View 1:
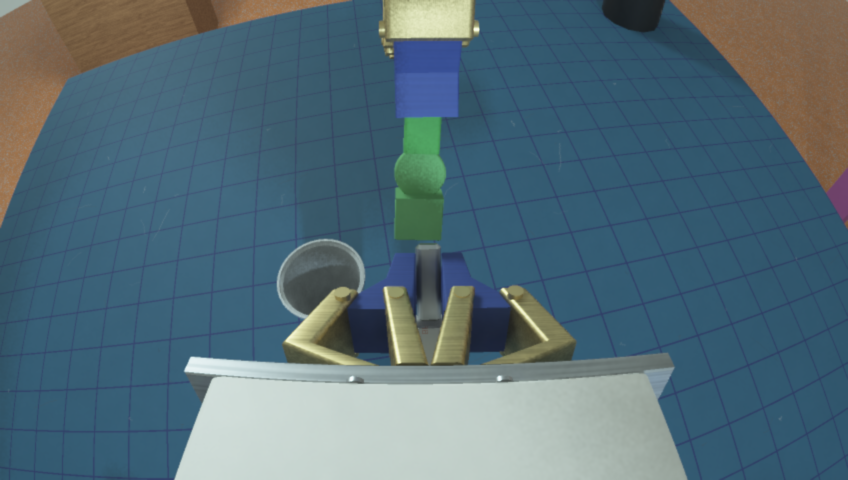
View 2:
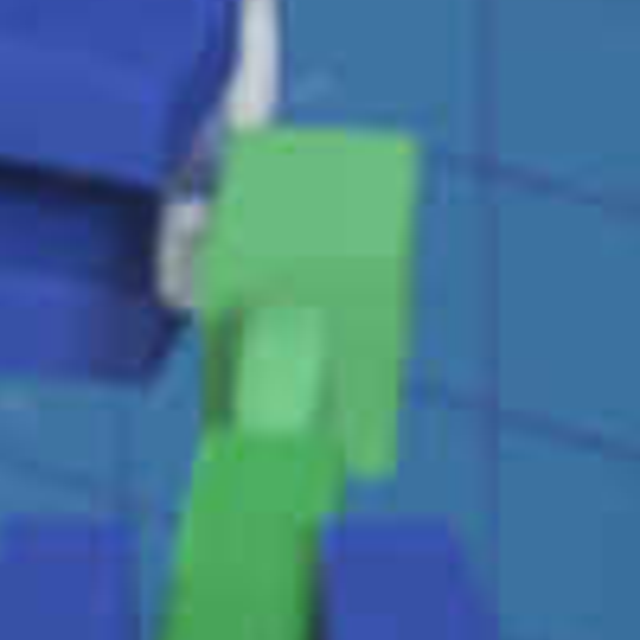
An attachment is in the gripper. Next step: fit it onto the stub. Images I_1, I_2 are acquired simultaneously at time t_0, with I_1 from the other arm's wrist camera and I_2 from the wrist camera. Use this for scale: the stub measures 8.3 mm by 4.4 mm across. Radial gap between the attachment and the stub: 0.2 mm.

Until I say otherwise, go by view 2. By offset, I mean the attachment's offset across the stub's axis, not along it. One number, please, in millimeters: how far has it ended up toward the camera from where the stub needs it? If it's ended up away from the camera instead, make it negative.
+3 mm
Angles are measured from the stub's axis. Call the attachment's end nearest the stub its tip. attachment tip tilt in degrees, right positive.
7
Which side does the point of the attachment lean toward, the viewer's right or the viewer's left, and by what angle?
The viewer's right, 7°
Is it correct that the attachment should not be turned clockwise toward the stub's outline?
No
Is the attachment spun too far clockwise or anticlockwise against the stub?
anticlockwise
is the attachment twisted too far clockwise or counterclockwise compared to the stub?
counterclockwise
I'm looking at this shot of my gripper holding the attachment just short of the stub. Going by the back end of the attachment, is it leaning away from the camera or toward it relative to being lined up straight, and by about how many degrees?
Away from the camera, 3°
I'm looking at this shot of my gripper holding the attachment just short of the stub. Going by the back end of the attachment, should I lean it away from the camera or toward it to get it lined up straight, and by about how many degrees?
Toward the camera, 3°
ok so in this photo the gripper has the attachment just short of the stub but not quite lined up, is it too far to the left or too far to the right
too far to the right
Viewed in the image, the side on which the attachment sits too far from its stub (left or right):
Right
